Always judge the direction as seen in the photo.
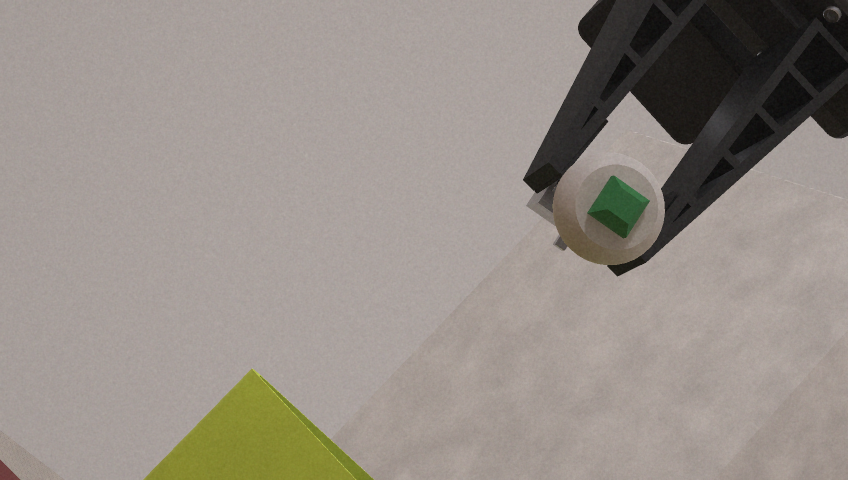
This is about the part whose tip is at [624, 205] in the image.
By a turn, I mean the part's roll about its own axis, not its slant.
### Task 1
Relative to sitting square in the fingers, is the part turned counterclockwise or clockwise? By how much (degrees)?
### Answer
11 degrees counterclockwise
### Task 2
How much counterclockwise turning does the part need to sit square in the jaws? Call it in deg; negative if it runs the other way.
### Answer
-11
